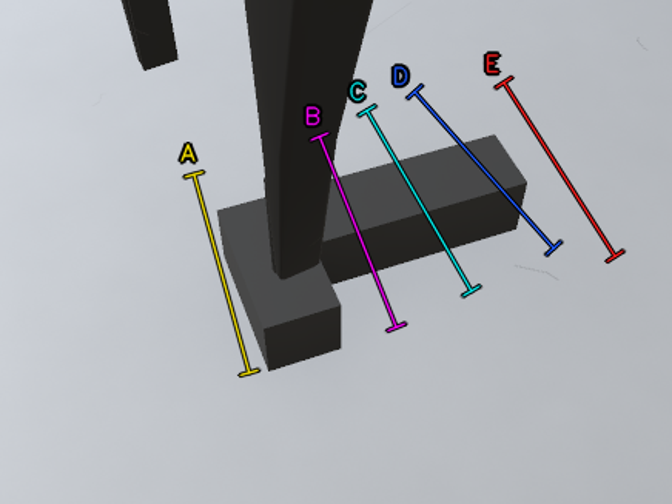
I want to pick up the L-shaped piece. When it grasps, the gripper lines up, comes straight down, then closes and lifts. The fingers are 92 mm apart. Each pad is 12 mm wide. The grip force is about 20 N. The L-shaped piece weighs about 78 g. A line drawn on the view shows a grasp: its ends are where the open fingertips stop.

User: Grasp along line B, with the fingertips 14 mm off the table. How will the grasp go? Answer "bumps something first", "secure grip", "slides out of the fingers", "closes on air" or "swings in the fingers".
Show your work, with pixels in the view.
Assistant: Open fingertips: (319, 136) and (396, 327)
Way in: clear.
The fingers overlap it by 11 mm from their tips.
Width at the pads: 26 mm
Once gripped, the pads press on it head-on.
Weight: about 78 g
Center of mass: (357, 236), 5 mm horizontally from the middle of where it's gripped
The pads can hold that.
Answer: secure grip
